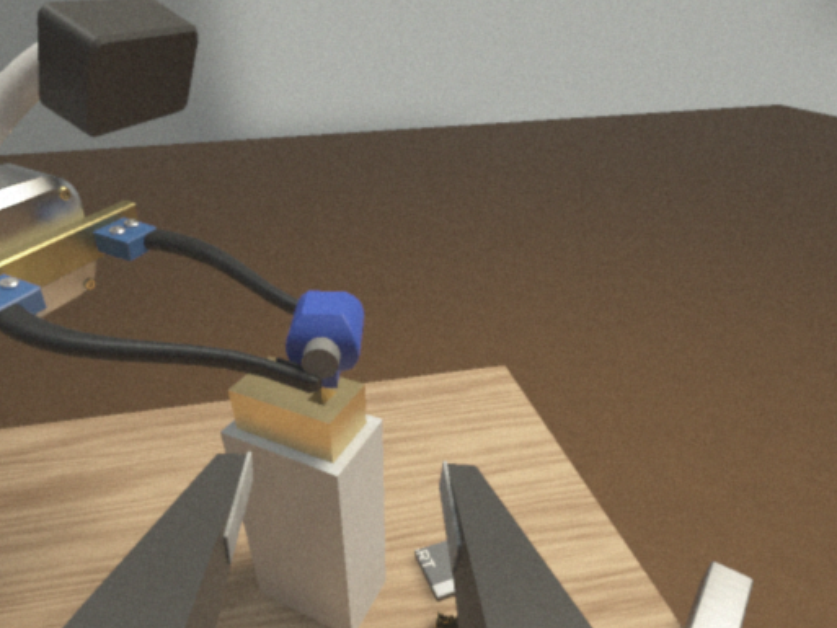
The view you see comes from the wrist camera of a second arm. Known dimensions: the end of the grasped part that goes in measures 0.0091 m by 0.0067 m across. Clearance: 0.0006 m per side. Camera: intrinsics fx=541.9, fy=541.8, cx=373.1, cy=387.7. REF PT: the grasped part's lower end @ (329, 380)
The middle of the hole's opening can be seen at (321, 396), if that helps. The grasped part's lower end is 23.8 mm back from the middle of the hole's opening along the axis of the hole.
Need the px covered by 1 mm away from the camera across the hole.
1.5
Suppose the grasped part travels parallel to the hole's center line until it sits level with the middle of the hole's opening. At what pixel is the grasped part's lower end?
(334, 432)
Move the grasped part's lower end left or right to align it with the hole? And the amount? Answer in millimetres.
left, 3.3 mm
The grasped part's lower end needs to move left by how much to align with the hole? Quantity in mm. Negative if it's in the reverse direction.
+3.3
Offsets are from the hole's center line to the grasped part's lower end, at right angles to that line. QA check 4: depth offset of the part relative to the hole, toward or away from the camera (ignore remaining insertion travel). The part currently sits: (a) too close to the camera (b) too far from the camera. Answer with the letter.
a
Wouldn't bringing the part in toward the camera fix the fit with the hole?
No
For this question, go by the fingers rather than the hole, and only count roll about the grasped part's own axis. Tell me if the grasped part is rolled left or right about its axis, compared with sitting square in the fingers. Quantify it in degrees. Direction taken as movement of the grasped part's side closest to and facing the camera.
Hard to tell from this view: somewhere between 1° right and 30° right. I'd look again from closer, or from another side.
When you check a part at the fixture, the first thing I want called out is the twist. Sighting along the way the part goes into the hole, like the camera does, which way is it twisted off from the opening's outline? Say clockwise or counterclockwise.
counterclockwise
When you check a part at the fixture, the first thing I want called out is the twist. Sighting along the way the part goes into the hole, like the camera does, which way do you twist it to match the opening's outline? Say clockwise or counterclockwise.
clockwise
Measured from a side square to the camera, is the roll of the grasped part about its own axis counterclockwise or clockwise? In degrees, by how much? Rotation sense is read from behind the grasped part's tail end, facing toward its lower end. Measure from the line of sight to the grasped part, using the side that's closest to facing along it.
Unclear from this view: somewhere between 18° clockwise and 10° counterclockwise. A closer look or another angle would help.
